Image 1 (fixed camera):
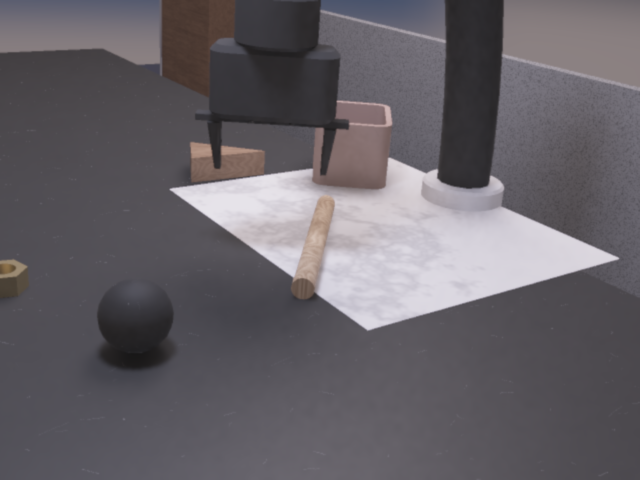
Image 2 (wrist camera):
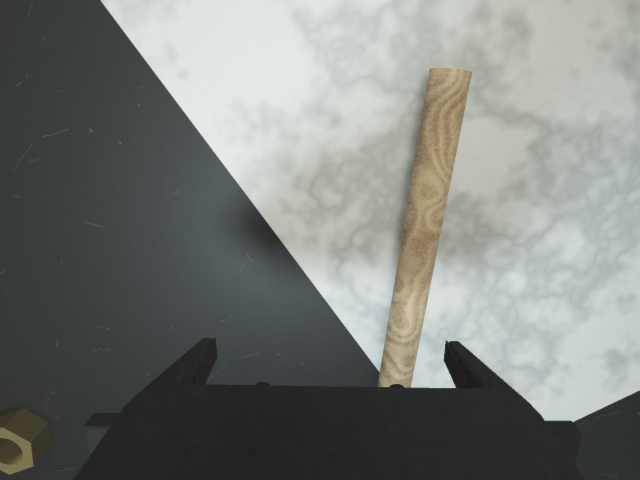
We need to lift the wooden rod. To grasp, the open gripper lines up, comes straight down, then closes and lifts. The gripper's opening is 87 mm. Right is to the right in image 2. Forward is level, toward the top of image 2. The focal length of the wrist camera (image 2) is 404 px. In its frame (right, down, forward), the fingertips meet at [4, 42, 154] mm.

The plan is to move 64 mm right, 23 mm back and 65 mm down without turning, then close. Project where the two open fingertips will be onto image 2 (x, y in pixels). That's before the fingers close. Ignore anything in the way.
[367, 319] and [526, 321]

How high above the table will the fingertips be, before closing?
9 mm

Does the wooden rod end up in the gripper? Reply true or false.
true
